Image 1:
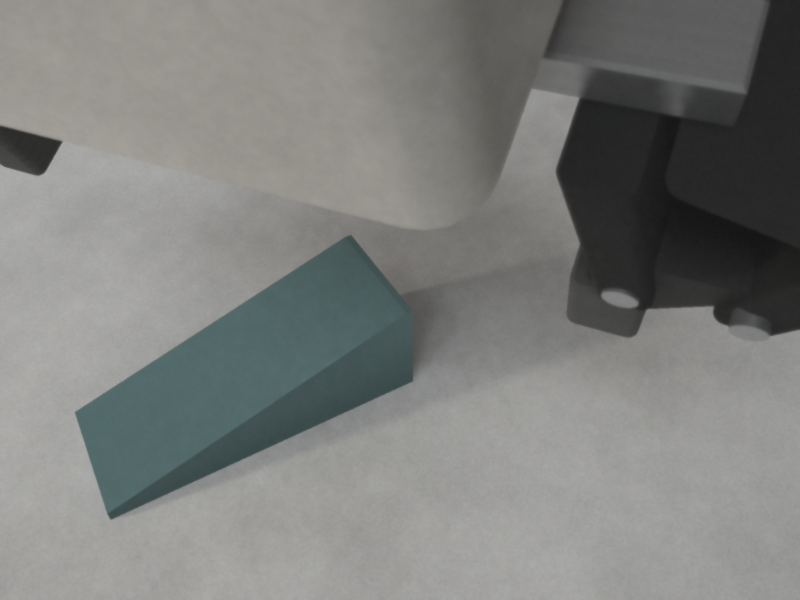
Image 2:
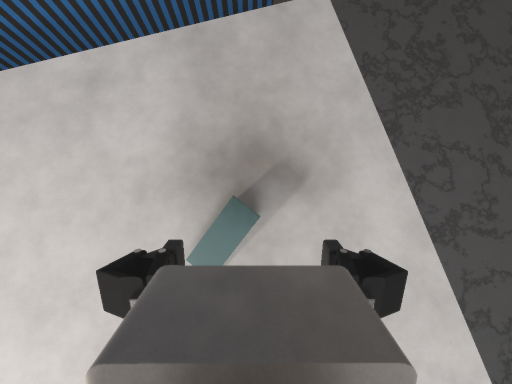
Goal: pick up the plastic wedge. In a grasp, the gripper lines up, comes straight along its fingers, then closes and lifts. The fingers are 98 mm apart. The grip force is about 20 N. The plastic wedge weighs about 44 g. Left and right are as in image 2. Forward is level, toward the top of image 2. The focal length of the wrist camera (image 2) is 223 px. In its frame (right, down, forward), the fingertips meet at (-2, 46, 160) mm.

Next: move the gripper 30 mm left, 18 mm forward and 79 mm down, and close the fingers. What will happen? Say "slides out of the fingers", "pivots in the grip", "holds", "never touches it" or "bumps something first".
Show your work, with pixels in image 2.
Open fingertips: (179, 230) and (270, 230)
Their height above the table: 13 mm
Way in: clear.
The fingers overlap it by 11 mm from their tips.
Width at the pads: 58 mm
Once gripped, the pads press on it head-on.
Weight: about 44 g
Center of mass: (229, 229)
The pads can hold that.
Answer: holds
